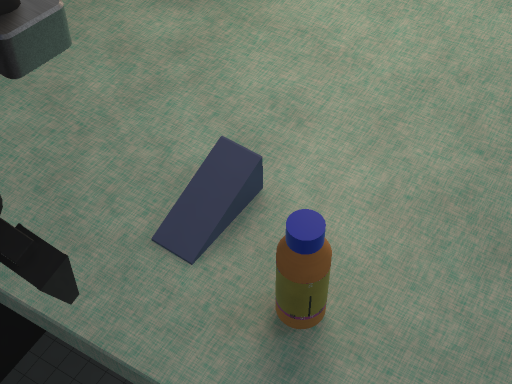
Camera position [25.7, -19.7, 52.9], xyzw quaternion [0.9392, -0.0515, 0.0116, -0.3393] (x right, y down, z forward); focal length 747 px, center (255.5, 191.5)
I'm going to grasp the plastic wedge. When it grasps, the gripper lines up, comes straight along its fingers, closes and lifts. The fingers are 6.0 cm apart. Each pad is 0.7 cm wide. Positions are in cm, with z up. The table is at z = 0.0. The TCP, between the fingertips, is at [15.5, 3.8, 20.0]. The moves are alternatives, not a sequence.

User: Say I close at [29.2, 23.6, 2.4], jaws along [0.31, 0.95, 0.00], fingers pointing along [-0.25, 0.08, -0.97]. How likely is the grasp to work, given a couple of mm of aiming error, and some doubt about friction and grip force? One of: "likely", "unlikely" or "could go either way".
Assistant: unlikely

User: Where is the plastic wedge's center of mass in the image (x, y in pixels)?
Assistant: [218, 192]

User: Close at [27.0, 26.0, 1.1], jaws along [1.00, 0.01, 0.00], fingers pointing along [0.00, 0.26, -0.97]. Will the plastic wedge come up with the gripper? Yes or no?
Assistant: No

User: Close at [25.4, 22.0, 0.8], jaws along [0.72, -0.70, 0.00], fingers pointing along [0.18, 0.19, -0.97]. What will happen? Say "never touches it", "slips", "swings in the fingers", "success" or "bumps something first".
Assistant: success

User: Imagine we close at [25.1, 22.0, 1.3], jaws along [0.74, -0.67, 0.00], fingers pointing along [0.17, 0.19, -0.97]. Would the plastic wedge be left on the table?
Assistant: No

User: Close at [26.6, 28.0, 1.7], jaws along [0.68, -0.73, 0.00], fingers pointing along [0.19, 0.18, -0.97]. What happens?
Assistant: A finger hits the plastic wedge on the way in.

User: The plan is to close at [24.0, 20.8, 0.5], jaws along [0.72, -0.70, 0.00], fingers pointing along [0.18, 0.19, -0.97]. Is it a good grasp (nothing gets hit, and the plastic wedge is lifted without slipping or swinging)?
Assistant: Yes.

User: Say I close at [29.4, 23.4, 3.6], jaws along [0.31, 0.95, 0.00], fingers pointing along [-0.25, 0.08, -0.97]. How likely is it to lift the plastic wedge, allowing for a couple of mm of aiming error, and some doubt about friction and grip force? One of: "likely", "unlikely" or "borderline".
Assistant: unlikely

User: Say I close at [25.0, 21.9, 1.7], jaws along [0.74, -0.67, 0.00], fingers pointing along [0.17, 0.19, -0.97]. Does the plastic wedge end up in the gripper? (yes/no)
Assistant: yes
